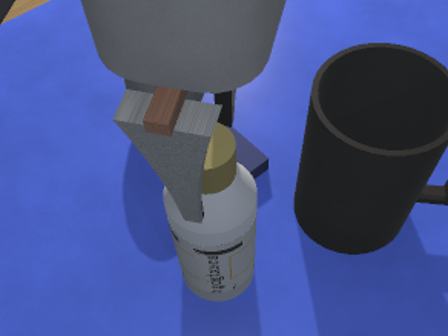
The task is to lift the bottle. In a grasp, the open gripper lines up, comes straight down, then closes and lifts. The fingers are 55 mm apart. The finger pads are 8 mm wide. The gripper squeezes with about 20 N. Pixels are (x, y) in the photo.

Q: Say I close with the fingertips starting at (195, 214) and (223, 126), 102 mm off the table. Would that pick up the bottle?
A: Yes.
